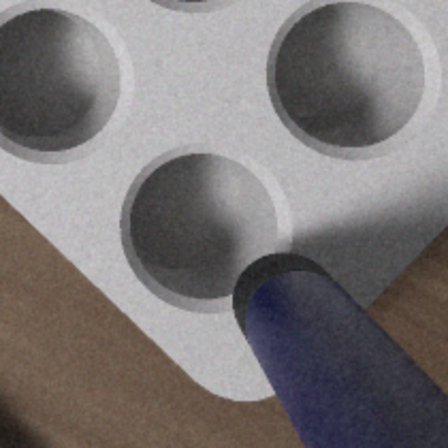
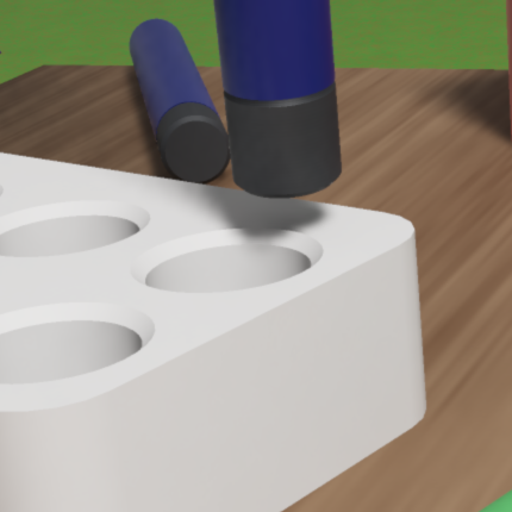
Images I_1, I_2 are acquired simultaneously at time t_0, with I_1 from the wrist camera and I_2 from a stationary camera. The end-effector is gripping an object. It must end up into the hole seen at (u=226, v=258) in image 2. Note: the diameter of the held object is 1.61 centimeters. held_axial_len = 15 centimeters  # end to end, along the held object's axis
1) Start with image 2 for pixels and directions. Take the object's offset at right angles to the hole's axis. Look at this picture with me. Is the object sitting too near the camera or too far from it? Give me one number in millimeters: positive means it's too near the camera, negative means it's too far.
-10.5 mm

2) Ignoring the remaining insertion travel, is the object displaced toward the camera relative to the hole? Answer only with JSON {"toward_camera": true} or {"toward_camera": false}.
{"toward_camera": false}

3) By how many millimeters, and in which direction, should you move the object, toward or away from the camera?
10.5 mm toward the camera

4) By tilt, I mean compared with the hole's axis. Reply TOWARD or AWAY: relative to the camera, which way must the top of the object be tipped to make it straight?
AWAY

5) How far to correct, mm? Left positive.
10.0 mm
